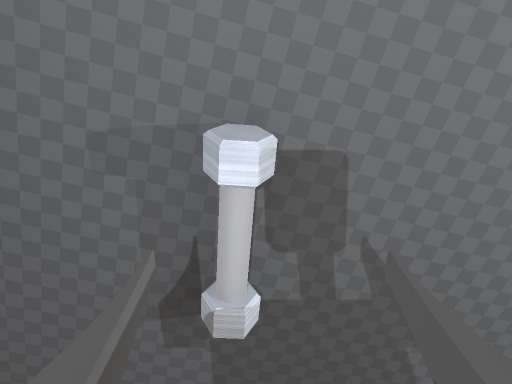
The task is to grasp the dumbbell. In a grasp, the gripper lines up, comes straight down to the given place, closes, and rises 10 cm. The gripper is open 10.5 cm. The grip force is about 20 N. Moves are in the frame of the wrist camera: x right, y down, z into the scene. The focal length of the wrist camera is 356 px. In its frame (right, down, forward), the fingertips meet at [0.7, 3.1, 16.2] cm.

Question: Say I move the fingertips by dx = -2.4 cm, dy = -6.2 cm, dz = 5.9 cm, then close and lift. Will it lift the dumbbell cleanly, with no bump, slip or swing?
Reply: No.

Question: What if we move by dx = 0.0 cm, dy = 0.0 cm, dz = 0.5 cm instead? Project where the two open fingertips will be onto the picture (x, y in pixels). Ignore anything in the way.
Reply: [157, 258] and [382, 259]

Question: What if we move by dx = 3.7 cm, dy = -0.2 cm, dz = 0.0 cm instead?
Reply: [237, 256] and [467, 257]
